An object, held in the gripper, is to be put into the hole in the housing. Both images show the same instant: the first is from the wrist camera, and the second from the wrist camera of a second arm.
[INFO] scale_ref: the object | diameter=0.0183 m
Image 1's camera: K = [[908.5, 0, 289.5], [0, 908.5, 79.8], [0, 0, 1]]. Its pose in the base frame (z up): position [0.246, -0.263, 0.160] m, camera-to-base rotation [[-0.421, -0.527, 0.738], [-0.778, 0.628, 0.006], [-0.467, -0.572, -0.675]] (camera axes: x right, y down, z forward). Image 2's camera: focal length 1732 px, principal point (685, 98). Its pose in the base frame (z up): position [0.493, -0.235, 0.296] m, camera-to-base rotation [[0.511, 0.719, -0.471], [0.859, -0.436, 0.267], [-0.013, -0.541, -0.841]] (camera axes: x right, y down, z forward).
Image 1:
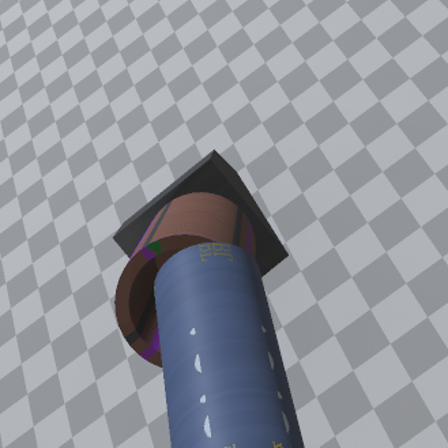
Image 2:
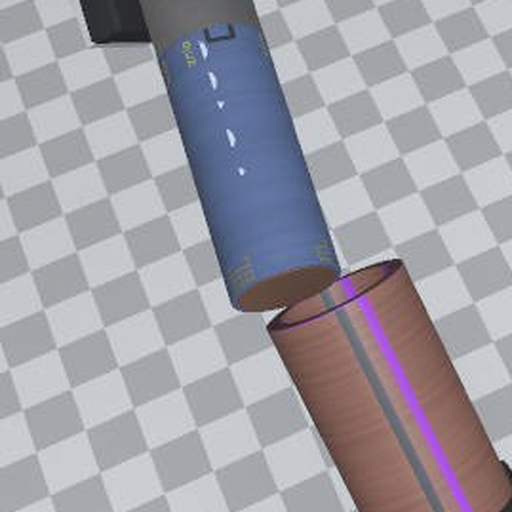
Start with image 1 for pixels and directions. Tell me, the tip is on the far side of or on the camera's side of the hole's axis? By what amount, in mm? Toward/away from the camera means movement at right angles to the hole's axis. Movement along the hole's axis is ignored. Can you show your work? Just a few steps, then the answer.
Image 1: tip at (207, 281), hole at (184, 303)
Image 2: tip at (287, 289), hole at (335, 294)
Let g be the gap along the axis, d the offset away from image 1's camera, and s the offset to the right in image 1
s ≈ 3.0 mm
In image 1 it looks -4.4 mm out along the axis: 0.29 g + 0.96 d - 0.03 s = -4.4
In image 2 it looks 4.1 mm out along the axis: 0.98 g + 0.11 d + 0.14 s = 4.1
Solving: g = 4.4 mm, d = -5.8 mm
So: 5.8 mm to the camera's side
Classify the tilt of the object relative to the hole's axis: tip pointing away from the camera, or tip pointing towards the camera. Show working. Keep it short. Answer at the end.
Tip at (207, 281)
30 mm back along its center line: (233, 426)
If it were straight, that would be at (194, 340)
The difference has a component of 85.4 px away from the camera
At about 6.99 px/mm, that's 85.4 / 6.99 = 12.2 mm
Its back end leans asin(12.2 / 30) = 24° that way, so its tip points towards the camera
So: towards
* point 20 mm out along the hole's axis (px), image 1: (173, 341)
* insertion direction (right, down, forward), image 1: [-0.03, -0.05, 1.00]
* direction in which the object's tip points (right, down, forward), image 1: [-0.20, -0.51, 0.84]
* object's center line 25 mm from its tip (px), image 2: (245, 155)
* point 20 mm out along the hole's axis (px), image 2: (281, 186)
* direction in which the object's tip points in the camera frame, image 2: [0.36, 0.86, -0.35]
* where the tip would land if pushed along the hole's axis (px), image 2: (299, 313)
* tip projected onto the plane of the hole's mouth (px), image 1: (209, 275)
